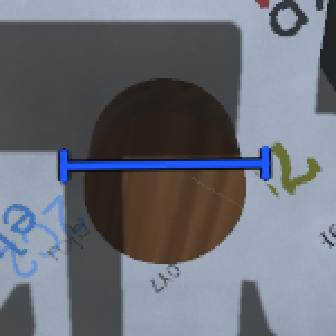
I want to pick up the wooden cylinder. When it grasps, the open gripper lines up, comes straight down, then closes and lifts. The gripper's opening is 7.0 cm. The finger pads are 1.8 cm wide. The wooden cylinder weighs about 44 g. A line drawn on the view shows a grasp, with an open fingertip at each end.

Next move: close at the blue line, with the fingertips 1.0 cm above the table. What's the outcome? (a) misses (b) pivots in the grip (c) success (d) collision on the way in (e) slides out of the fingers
c
